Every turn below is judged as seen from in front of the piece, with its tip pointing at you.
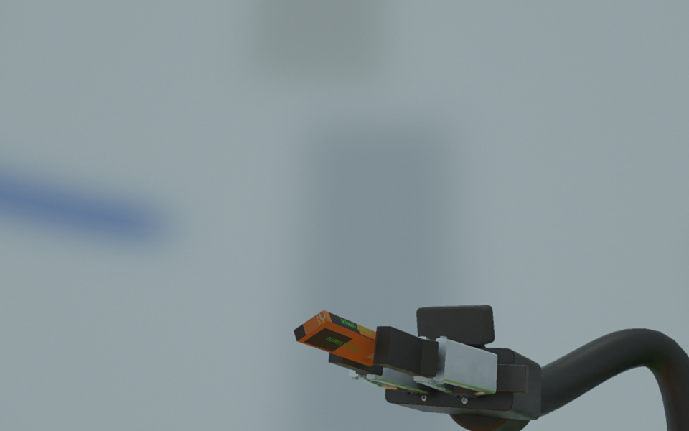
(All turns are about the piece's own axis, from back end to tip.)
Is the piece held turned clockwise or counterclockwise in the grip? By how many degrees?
30° counterclockwise
